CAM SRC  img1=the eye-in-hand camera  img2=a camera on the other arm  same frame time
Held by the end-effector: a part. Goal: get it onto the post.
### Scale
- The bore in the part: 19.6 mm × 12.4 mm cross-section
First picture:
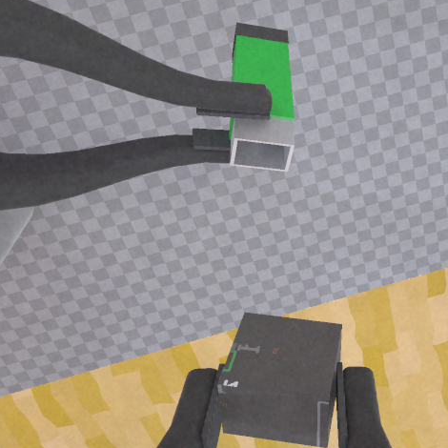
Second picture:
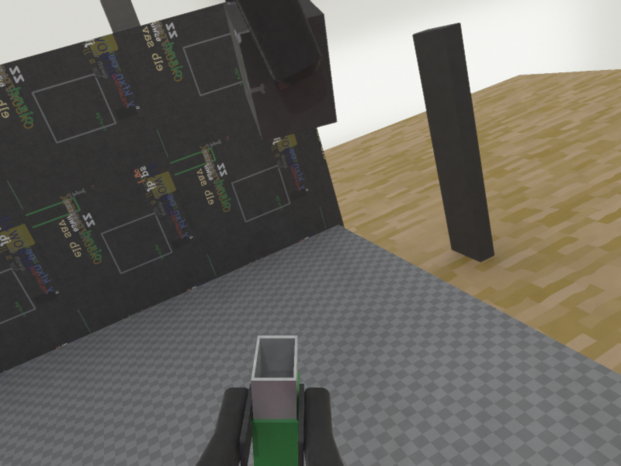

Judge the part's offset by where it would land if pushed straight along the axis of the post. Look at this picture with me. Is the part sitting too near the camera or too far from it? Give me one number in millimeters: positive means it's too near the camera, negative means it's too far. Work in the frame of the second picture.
-7 mm
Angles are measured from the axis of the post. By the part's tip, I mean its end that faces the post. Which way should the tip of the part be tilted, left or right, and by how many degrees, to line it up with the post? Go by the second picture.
Left, 10 degrees
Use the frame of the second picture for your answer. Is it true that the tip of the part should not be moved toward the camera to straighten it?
No
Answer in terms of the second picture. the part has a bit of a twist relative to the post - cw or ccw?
ccw
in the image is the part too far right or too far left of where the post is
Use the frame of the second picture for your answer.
too far right
